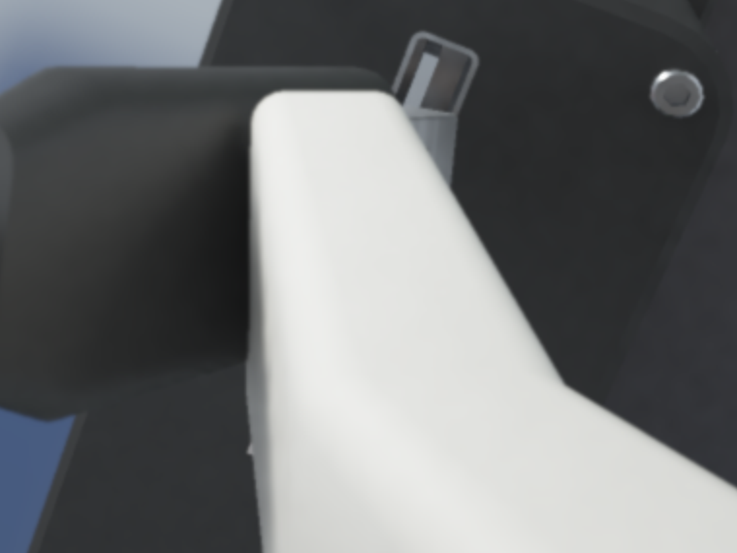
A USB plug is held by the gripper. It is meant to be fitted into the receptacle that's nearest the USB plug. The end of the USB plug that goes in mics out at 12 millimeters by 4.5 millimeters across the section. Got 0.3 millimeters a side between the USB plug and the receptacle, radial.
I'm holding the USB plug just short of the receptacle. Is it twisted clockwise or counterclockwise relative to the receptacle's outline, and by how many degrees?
Counterclockwise, 17.5 degrees.
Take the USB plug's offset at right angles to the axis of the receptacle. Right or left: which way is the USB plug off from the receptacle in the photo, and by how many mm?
Right, 1.9 mm
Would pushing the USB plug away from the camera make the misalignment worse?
Yes
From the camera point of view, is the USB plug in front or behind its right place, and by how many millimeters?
Behind, 2.2 mm
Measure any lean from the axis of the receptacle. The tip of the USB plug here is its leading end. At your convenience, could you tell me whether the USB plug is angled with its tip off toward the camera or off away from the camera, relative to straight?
Away
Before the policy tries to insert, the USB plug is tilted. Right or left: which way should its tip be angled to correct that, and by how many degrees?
Left, 25.2 degrees
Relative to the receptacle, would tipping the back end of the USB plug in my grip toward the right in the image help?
Yes
